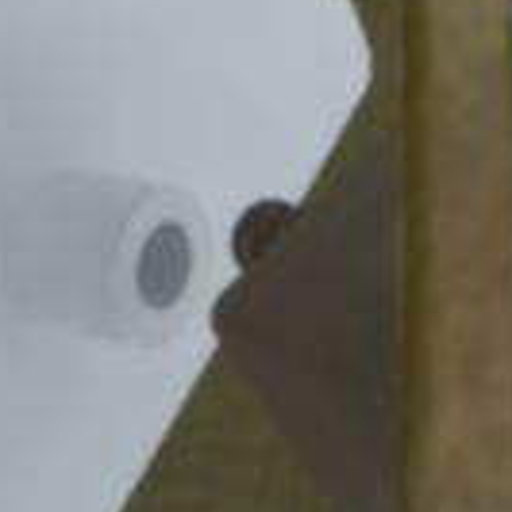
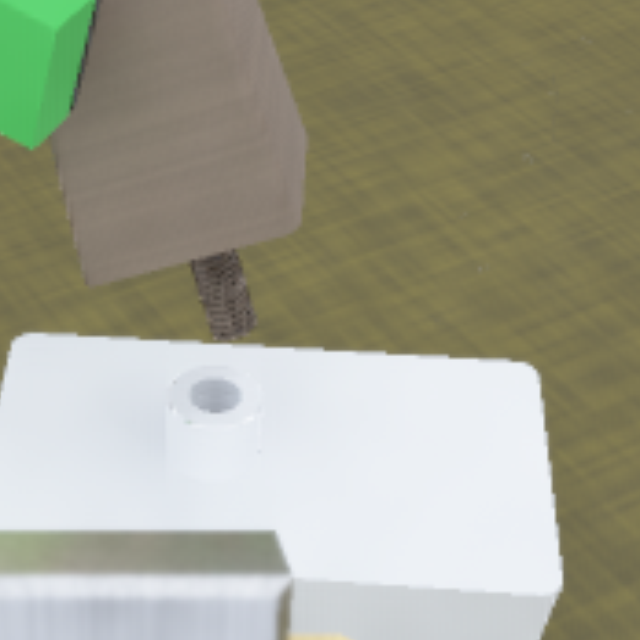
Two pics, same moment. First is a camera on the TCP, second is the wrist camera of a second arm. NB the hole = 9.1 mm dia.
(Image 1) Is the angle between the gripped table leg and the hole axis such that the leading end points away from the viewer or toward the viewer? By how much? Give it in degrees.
17.2° away

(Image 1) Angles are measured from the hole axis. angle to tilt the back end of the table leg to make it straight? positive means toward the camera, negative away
-17.2°
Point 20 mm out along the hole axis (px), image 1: (348, 293)

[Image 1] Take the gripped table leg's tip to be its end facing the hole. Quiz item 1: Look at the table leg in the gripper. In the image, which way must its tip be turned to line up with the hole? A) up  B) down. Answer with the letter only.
B

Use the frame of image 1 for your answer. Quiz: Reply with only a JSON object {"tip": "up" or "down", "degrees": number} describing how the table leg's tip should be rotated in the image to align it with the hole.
{"tip": "down", "degrees": 11.6}
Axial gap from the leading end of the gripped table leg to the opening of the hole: 11 mm
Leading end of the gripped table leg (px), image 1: (261, 235)
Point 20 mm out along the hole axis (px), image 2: (221, 295)
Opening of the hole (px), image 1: (165, 266)
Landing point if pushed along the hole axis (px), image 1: (162, 221)
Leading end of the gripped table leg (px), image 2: (234, 328)
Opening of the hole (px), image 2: (215, 395)
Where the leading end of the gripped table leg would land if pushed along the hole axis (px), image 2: (230, 381)

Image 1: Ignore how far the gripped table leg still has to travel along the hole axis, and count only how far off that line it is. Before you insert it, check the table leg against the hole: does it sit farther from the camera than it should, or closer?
Closer
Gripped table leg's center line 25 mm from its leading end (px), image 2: (191, 186)

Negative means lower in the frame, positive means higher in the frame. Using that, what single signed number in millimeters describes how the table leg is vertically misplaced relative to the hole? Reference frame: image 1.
+4 mm

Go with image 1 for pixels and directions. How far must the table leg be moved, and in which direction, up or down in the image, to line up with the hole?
4 mm down
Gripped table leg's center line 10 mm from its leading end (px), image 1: (331, 266)
